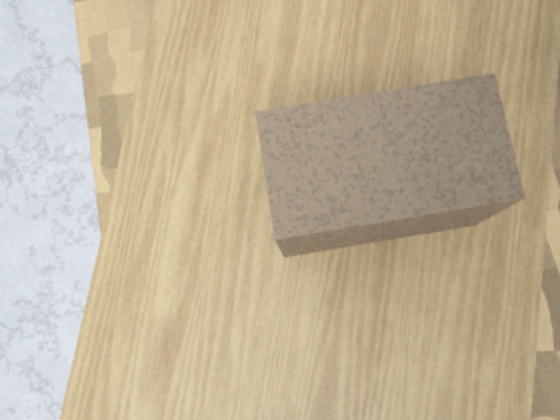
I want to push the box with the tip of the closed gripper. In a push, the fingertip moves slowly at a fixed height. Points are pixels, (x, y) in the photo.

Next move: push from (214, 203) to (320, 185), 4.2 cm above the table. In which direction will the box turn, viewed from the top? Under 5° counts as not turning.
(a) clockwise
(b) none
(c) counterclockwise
b
